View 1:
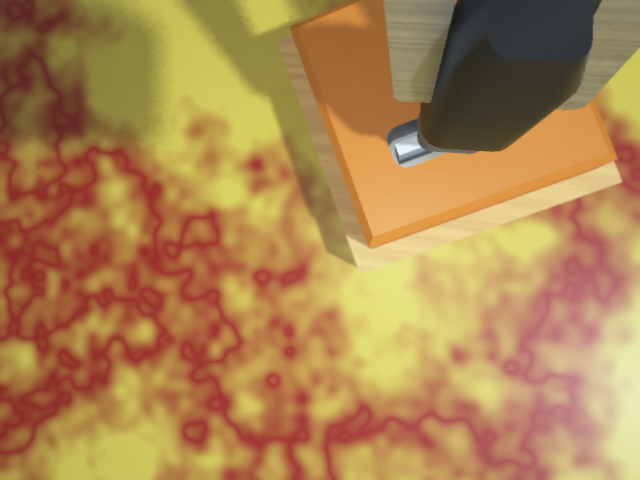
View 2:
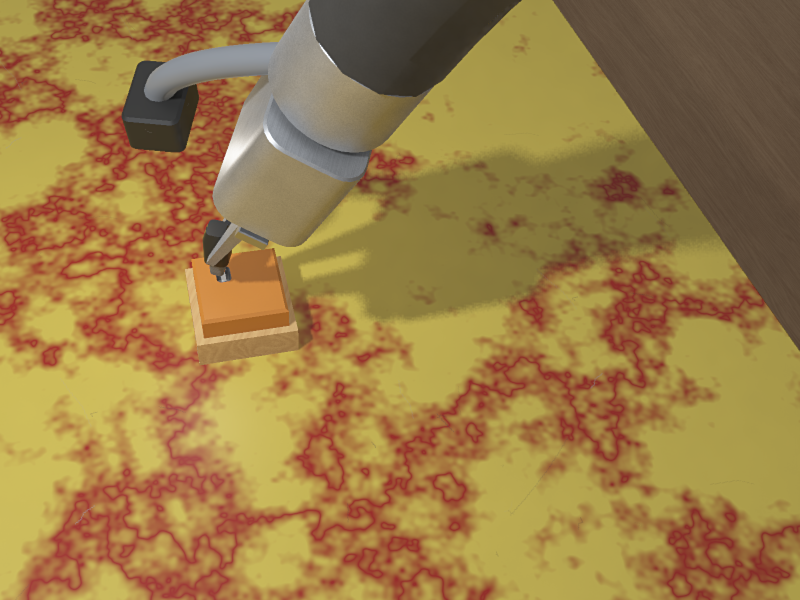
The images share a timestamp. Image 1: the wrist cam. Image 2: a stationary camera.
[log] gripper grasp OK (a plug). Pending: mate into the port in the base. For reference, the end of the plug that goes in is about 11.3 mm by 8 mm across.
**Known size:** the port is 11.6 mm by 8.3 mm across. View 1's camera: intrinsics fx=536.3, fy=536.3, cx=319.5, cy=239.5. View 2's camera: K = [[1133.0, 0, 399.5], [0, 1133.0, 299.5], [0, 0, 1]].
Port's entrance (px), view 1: [419, 140]
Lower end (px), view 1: [450, 129]
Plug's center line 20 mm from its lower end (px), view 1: [486, 83]
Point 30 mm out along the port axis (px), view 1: [427, 91]
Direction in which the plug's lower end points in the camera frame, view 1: [0.01, 0.10, 0.99]
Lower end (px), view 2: [218, 267]
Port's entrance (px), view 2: [223, 274]
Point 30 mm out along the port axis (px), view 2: [219, 237]
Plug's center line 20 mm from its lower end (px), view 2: [217, 247]
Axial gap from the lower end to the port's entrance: 11.2 mm
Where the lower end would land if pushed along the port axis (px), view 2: [219, 280]
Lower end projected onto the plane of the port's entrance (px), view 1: [445, 143]

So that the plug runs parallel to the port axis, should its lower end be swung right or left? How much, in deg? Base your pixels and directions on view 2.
1 degree right

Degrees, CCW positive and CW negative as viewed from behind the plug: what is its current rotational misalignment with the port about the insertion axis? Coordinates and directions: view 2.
-23°

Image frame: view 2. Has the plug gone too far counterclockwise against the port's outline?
No

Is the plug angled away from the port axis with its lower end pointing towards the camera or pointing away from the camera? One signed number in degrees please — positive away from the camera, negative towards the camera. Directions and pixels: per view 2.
+9

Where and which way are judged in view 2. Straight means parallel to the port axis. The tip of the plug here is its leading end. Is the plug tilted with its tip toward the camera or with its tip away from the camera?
It's tilted 9° with its tip away from the camera.

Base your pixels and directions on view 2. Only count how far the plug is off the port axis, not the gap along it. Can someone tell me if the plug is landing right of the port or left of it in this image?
It's landing left of it.

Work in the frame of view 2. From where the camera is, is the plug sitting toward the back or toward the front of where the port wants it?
front

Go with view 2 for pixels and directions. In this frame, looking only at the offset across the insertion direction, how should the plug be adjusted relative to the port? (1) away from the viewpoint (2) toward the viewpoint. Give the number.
1

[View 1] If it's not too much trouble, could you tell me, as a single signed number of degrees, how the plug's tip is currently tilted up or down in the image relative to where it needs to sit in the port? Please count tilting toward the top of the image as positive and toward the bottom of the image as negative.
-4°
